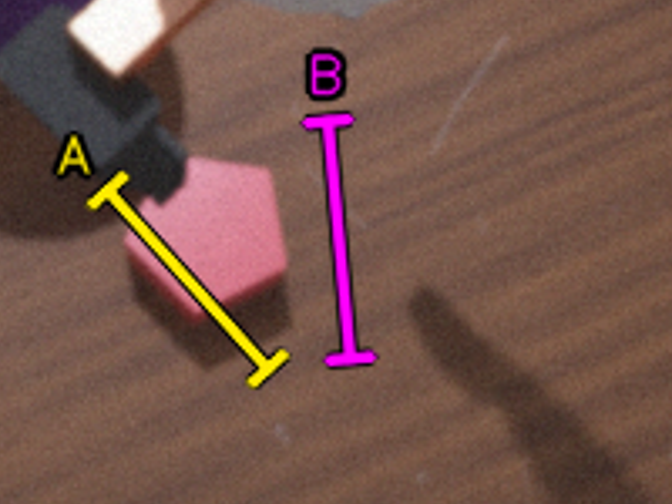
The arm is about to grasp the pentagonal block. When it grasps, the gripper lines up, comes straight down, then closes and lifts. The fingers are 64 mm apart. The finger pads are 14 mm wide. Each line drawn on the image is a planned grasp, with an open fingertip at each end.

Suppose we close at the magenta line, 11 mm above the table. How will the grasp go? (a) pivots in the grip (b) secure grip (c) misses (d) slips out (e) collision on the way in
c
